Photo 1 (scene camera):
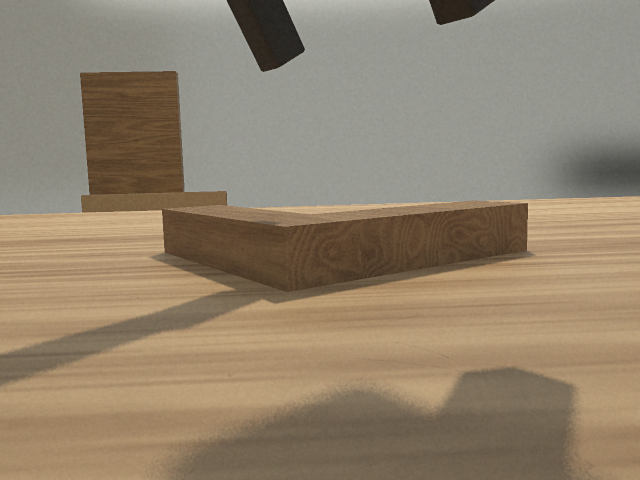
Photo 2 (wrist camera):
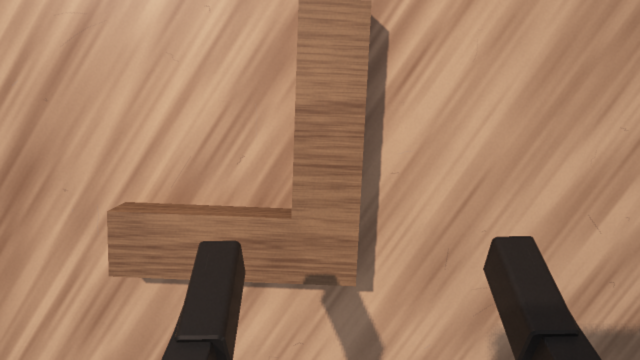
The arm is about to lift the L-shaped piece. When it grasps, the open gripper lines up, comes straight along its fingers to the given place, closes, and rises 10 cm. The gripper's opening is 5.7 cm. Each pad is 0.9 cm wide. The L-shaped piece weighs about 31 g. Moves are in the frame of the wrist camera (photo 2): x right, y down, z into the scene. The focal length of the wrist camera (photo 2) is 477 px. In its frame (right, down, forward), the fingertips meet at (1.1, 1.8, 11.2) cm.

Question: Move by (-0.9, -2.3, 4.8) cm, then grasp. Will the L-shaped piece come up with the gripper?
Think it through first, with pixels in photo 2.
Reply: Open fingertips: (241, 166) and (410, 163)
Their height above the table: 0.8 cm
Way in: clear.
The fingers overlap it by 1.1 cm from their tips.
Width at the pads: 2.2 cm
Once gripped, the pads press on it head-on.
Weight: about 31 g
Center of mass: (278, 184)
The pads can hold that.
Answer: Yes
